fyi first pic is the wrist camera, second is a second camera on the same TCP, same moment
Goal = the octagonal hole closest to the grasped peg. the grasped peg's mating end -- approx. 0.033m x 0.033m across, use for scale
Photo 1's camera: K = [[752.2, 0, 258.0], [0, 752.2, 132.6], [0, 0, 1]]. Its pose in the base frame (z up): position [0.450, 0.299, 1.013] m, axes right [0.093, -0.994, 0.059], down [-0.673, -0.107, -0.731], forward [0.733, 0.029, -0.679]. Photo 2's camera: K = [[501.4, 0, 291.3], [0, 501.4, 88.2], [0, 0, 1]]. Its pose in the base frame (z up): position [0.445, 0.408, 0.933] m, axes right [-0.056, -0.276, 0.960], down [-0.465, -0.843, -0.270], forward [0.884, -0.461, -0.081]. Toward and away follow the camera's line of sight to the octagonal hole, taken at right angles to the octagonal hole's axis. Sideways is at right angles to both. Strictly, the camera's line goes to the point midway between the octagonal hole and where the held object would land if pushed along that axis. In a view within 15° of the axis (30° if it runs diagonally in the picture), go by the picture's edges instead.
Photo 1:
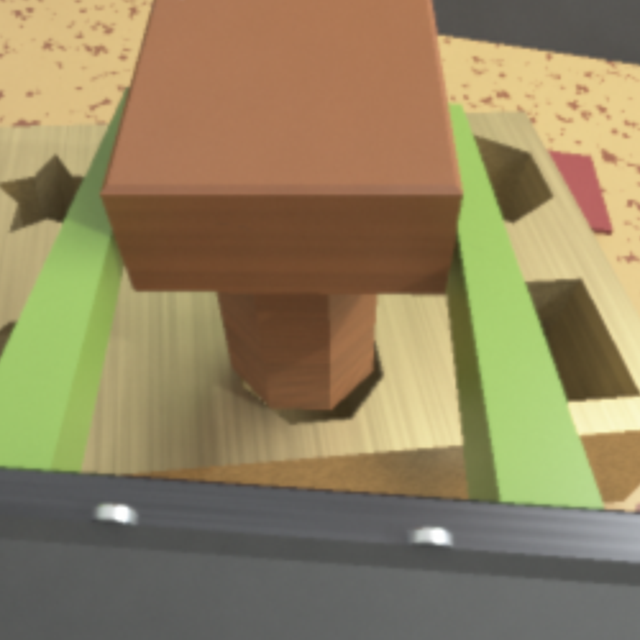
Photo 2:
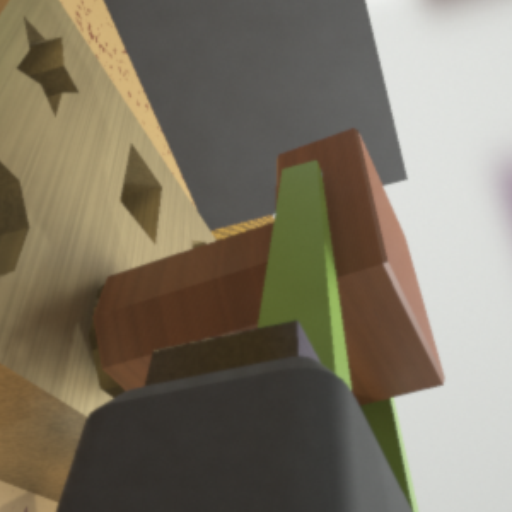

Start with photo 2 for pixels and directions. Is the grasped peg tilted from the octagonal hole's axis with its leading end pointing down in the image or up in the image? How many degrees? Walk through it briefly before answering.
Leading end at (131, 327)
50 mm back along its center line: (279, 282)
If it were straight, that would be at (286, 289)
The difference has a component of 7.7 px up in the image
At about 3.62 px/mm, that's 7.7 / 3.62 = 2.1 mm
Its rear end leans asin(2.1 / 50) = 2° that way, so its leading end points down in the image
=> Down, 2°

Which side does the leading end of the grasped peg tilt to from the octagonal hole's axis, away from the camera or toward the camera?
Away

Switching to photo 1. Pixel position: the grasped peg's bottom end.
(301, 342)

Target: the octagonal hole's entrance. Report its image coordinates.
(309, 354)

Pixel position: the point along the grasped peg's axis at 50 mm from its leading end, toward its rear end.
(293, 212)

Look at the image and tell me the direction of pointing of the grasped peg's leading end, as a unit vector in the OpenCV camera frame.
[0.07, 0.70, 0.71]

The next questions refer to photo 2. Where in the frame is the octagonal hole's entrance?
(121, 336)

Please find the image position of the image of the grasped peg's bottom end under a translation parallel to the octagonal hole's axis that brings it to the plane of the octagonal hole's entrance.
(119, 330)

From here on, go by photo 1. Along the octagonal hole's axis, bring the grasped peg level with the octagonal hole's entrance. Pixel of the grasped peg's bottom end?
(300, 351)
